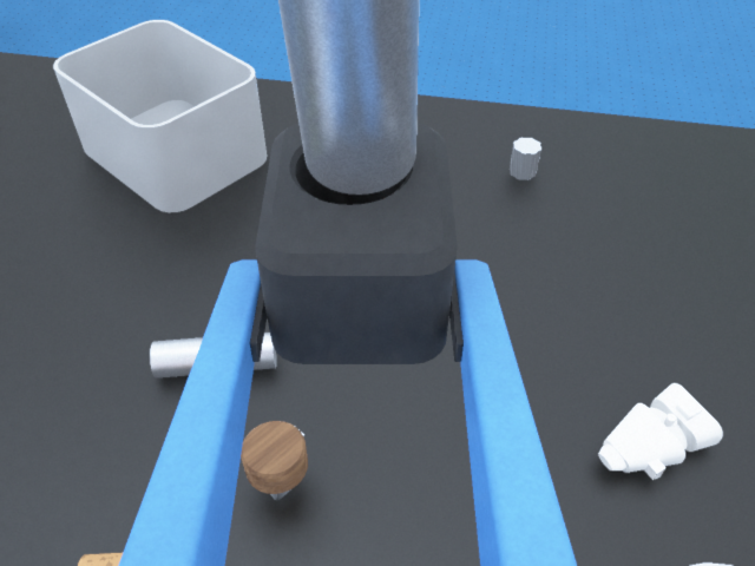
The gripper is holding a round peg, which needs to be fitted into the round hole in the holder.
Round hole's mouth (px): (351, 164)
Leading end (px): (360, 151)
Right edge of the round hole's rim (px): (407, 162)
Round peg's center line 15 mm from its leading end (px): (355, 83)
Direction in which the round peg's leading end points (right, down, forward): [0.03, 0.55, 0.83]
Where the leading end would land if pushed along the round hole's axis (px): (360, 160)
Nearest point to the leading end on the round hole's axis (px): (351, 155)

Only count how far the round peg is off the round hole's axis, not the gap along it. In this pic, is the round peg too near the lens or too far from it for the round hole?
Too far

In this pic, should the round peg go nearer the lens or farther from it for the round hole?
Nearer

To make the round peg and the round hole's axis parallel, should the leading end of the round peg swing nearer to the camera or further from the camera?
Nearer

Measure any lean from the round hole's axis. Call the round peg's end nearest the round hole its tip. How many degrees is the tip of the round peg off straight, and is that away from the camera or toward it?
9°, away from the camera

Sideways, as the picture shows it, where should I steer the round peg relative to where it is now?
Further left

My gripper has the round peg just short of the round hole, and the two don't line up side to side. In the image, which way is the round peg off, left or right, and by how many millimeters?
Right, 1.6 mm

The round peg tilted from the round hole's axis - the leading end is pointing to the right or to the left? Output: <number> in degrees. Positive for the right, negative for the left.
2
